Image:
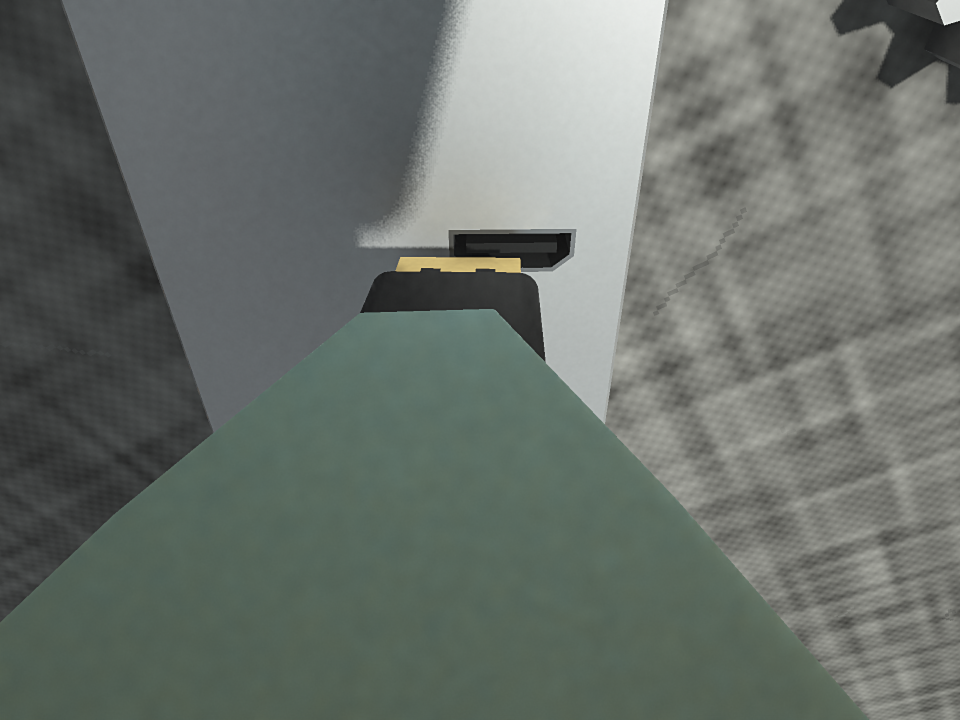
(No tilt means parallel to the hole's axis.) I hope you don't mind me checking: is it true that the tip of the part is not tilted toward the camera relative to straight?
Yes
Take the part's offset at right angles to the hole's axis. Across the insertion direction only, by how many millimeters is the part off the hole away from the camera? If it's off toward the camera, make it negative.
+0.8 mm
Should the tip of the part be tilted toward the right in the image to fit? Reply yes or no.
no
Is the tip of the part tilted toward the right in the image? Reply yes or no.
yes
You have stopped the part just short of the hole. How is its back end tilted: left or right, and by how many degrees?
Left, 2°
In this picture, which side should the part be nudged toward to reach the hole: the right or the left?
It should be nudged toward the right.
